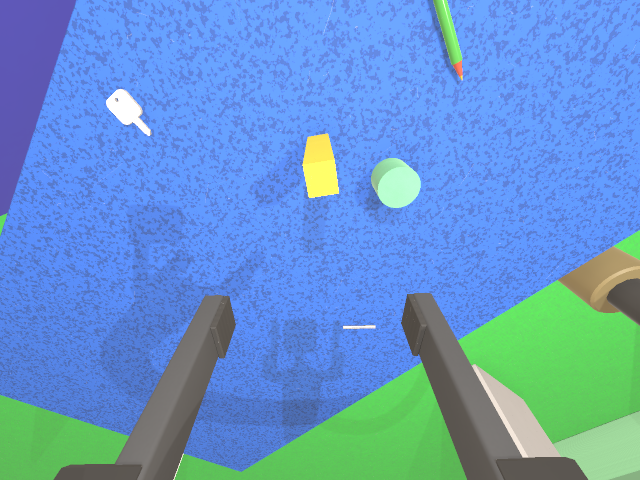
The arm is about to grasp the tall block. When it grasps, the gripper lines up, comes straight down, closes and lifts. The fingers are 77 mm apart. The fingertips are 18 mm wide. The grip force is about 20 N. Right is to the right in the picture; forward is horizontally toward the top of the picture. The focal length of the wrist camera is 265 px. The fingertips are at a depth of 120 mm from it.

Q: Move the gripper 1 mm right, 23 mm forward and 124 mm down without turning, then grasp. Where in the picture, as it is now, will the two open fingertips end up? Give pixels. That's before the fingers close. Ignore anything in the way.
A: (271, 178) and (366, 177)

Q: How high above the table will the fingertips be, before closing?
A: 100 mm

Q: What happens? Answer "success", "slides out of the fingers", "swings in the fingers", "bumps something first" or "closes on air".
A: success
